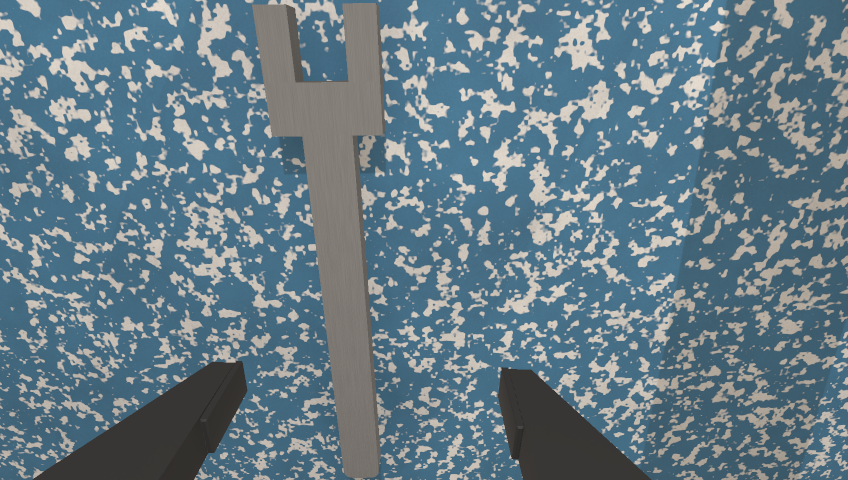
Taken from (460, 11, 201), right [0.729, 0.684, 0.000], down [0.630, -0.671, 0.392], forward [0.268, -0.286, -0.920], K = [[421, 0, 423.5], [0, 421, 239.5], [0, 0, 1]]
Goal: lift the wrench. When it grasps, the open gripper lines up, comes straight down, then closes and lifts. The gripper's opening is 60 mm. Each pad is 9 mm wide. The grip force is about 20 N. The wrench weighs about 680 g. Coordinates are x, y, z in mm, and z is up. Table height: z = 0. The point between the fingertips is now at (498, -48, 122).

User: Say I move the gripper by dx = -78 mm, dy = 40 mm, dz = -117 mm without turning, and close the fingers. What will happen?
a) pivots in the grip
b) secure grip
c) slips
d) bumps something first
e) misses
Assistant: a

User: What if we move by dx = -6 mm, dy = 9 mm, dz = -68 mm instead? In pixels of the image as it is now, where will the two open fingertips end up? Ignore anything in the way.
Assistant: (315, 227) and (476, 231)

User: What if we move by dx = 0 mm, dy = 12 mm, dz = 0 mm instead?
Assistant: (274, 345) and (537, 352)

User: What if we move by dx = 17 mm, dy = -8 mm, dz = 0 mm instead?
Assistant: (284, 429) and (522, 434)

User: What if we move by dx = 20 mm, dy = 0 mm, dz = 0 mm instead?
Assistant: (312, 418) and (553, 423)

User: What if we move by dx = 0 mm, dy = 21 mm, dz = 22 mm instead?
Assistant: (261, 396) and (607, 404)

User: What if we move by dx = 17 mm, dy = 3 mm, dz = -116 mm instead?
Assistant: (367, 230) and (487, 233)

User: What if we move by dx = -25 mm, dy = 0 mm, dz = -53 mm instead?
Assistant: (246, 227) and (424, 231)
